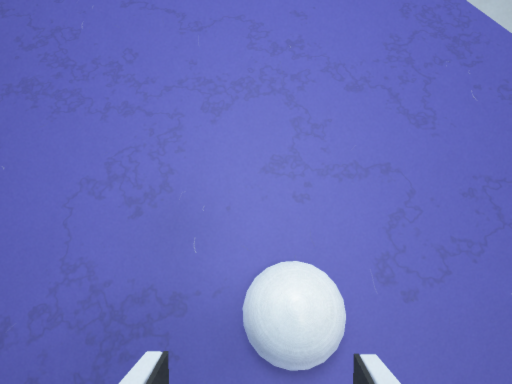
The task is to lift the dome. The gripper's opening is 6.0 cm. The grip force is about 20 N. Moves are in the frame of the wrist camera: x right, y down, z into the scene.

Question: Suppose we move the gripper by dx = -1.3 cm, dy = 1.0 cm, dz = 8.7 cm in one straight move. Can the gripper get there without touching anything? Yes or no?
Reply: No
